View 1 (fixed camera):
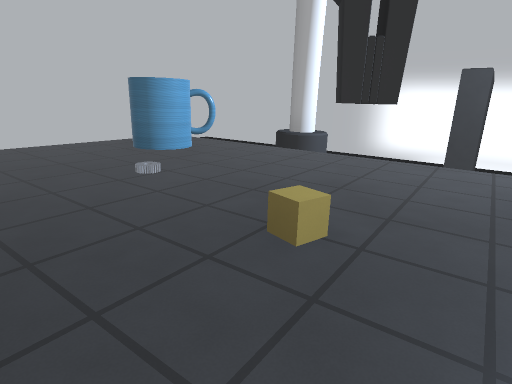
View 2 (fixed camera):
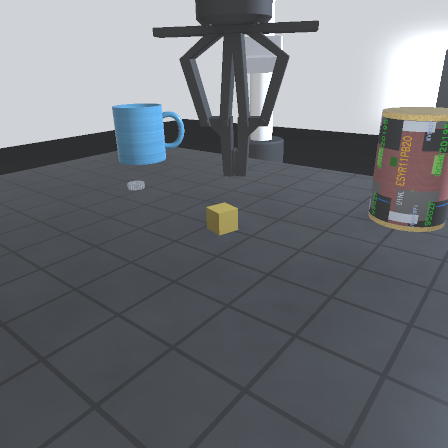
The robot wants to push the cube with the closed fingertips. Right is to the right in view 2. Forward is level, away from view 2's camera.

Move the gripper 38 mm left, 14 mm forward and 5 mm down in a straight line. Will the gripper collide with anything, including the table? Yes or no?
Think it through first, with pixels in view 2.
Path of the gripper's tip: (235, 174) to (191, 177)
Height above the table: 69 mm to 63 mm
Nothing is in the way.
Answer: No
